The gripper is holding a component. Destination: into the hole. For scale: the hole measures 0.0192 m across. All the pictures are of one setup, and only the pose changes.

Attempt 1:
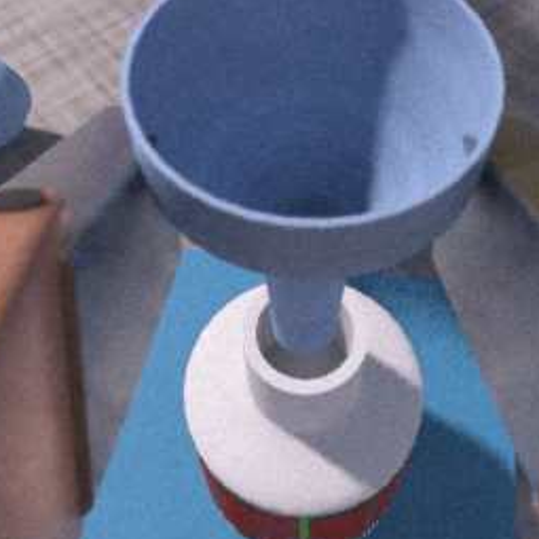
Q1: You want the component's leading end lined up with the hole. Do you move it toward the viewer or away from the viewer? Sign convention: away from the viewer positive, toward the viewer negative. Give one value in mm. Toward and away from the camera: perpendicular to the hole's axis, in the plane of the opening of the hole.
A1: 7.2
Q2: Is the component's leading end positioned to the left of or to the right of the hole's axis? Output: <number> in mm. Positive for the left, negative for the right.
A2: 0.2
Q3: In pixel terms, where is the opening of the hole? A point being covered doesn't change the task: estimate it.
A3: (305, 331)
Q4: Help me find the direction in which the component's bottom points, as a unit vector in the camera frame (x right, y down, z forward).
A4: [0.00, 0.61, 0.79]

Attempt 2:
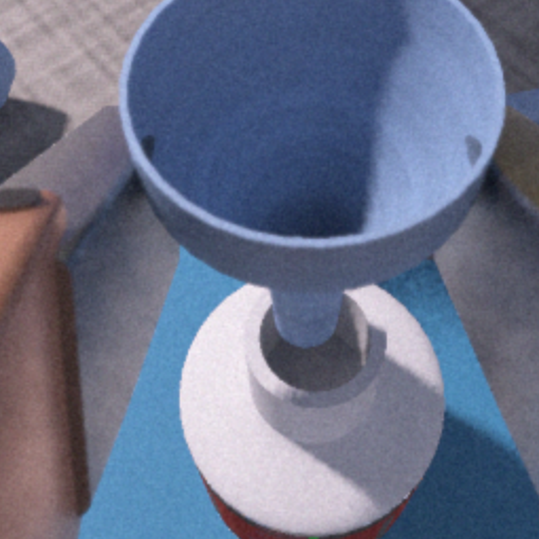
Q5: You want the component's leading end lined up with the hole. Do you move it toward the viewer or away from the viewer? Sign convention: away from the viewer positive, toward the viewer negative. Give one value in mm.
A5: -2.3
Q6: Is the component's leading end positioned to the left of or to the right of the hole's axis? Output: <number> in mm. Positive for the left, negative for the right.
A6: 1.7
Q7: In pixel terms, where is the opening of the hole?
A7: (315, 336)
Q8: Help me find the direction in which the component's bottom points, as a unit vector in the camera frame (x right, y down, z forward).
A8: [0.00, 0.57, 0.82]

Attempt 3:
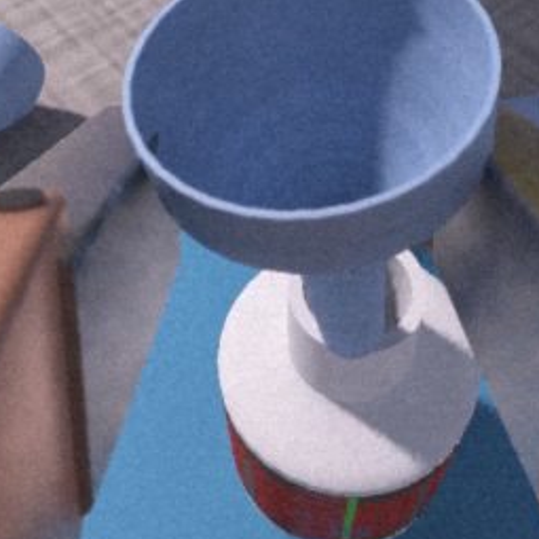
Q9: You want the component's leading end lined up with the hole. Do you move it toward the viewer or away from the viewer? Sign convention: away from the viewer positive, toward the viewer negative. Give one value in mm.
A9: 8.4
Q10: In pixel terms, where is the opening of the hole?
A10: (357, 287)
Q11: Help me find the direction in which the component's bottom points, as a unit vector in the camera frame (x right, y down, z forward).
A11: [0.13, 0.62, 0.77]

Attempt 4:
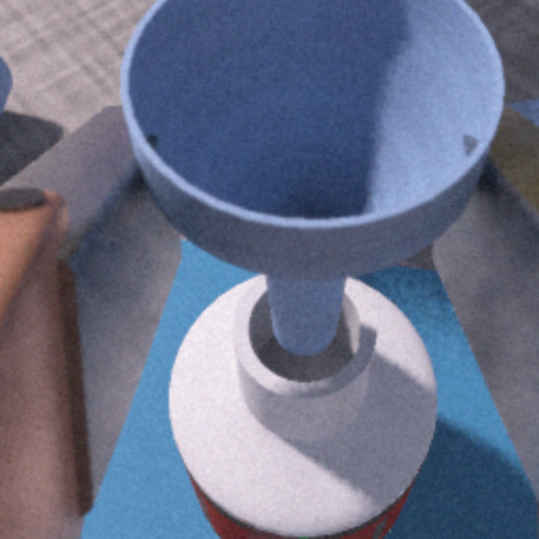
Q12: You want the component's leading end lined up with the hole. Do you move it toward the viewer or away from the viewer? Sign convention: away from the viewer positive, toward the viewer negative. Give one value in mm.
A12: 0.0
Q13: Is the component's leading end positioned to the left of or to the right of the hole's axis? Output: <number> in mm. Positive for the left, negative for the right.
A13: 0.0
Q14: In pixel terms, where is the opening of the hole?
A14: (304, 327)
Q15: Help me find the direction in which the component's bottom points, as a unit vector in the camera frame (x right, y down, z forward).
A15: [0.00, 0.61, 0.79]

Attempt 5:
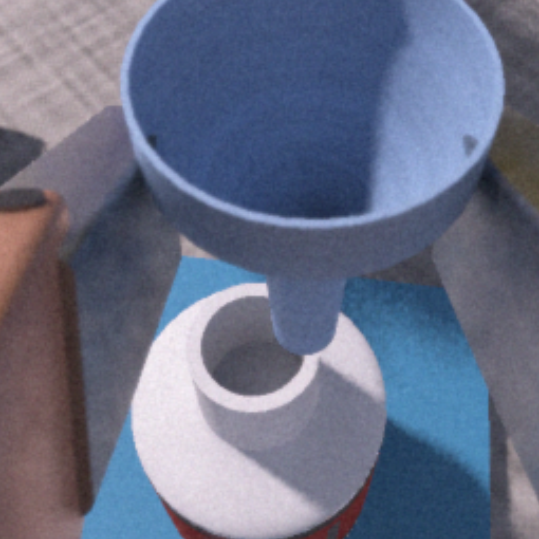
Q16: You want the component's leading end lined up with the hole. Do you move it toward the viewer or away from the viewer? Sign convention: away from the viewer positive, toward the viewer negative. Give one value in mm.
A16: 1.5
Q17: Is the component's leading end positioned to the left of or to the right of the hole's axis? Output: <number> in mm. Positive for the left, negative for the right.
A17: -9.0
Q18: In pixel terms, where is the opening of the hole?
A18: (253, 343)
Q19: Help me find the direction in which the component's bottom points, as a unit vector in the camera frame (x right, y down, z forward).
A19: [0.00, 0.61, 0.79]

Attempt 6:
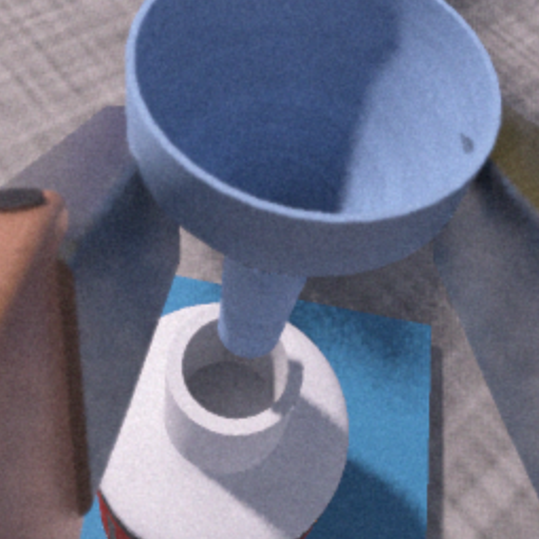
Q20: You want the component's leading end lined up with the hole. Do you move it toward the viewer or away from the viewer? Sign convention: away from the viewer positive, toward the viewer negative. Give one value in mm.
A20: -1.9
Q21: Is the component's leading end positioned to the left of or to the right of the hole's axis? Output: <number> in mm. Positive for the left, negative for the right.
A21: -0.8
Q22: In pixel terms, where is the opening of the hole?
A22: (235, 365)
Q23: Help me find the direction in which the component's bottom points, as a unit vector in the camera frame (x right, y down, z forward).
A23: [-0.16, 0.62, 0.77]

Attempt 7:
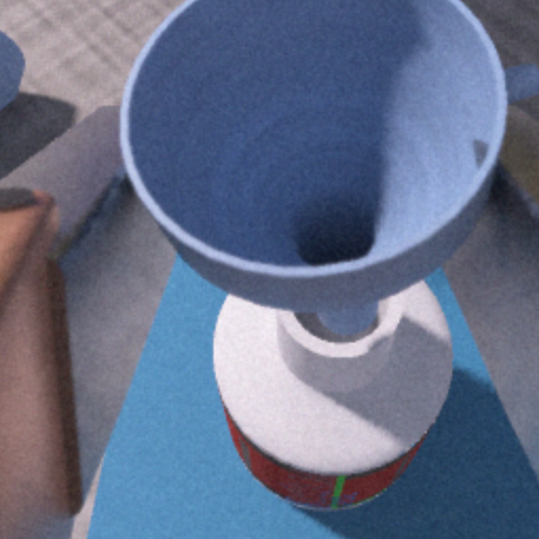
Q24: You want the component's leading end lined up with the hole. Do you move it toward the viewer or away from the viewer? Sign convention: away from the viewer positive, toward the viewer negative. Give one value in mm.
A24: 7.3
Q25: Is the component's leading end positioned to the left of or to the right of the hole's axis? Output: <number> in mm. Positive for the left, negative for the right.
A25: -1.6
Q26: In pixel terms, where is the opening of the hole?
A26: (339, 294)
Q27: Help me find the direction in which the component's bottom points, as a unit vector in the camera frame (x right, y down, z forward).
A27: [0.12, 0.51, 0.85]
